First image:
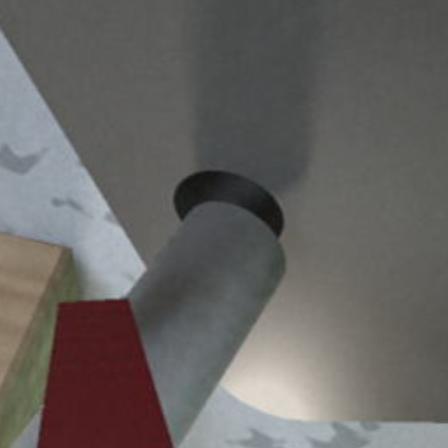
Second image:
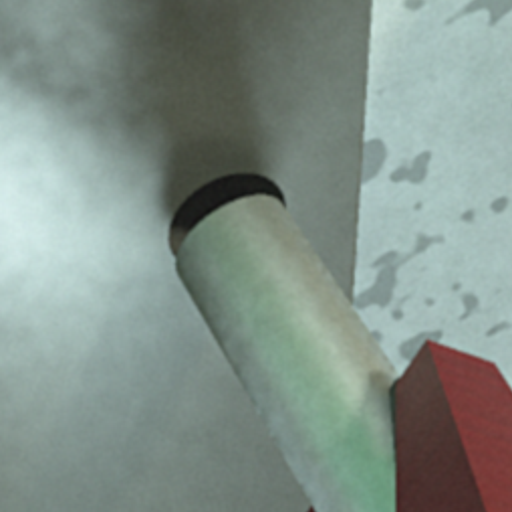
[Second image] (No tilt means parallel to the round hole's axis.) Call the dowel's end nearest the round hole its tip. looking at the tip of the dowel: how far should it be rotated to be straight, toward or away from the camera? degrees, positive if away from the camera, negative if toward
+12.5°
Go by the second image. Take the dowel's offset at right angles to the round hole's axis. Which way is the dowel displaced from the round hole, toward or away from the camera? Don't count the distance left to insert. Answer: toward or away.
toward
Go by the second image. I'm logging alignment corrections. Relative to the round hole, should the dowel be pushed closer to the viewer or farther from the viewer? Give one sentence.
It should be pushed farther from the viewer.
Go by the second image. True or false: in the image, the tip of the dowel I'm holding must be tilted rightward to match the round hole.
True
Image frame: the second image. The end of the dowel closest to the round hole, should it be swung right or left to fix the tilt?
It should be swung right.
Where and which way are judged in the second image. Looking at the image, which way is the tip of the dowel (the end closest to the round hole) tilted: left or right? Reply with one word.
left
